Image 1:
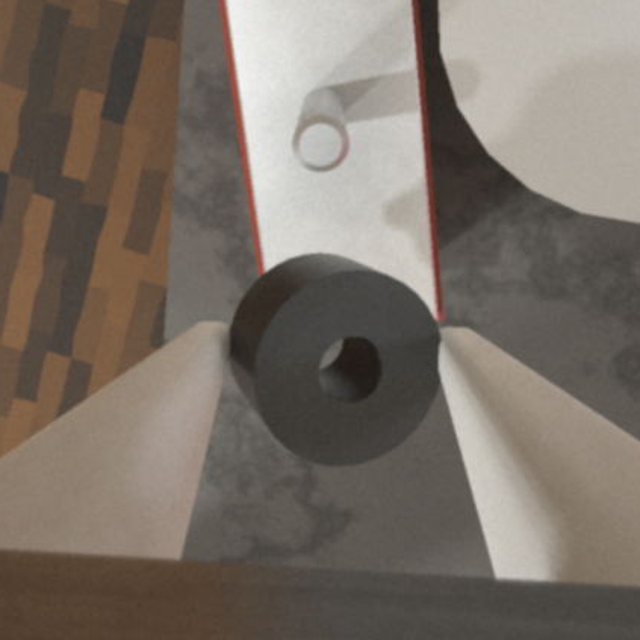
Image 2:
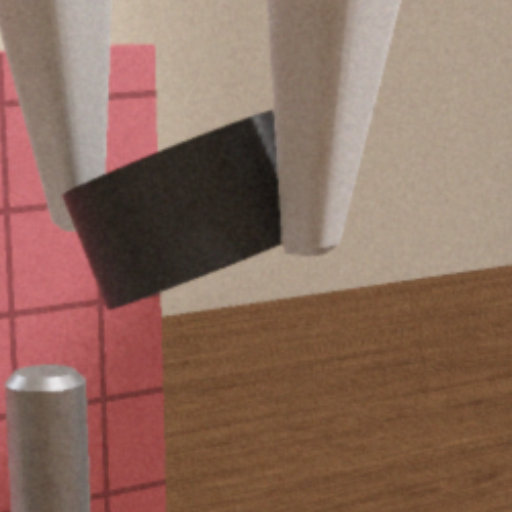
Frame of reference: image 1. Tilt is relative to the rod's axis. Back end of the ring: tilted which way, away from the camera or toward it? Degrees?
Toward the camera, 7°
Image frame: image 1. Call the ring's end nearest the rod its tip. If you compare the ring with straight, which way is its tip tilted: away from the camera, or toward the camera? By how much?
Away from the camera, 7 degrees
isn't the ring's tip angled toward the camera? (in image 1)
no
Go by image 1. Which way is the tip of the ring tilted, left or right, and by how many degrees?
Left, 21 degrees
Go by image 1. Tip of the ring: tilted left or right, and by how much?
Left by 21°
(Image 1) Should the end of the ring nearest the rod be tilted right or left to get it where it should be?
right
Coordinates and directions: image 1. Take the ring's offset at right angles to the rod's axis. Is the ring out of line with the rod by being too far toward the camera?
No
